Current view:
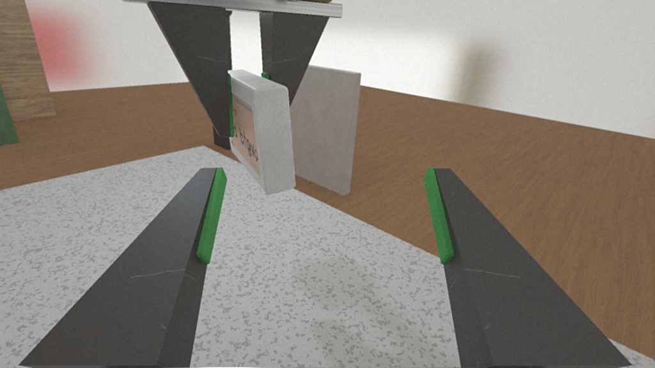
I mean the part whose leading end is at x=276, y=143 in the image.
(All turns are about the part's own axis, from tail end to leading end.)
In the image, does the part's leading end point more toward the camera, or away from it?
toward

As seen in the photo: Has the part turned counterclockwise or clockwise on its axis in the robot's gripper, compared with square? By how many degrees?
counterclockwise, 5 degrees

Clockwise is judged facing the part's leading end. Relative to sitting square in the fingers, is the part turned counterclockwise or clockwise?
counterclockwise
